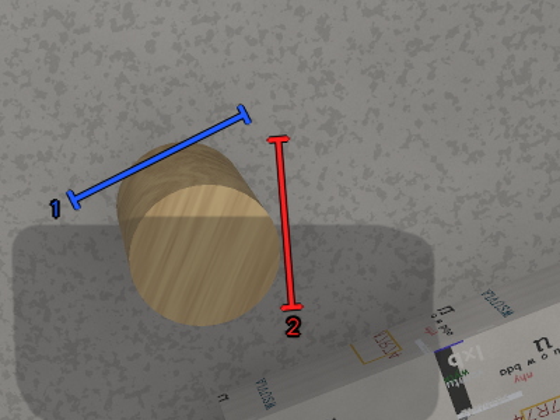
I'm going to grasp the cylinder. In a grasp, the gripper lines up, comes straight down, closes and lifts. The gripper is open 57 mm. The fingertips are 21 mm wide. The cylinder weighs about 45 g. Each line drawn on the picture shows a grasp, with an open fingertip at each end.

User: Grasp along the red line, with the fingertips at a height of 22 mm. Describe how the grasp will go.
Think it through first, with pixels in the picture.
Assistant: Open fingertips: (278, 139) and (291, 307)
Way in: clear.
The fingers overlap it by 27 mm from their tips.
They only catch its edge, so the first finger pushes it aside.
Answer: A finger catches its edge, and pushes it aside.
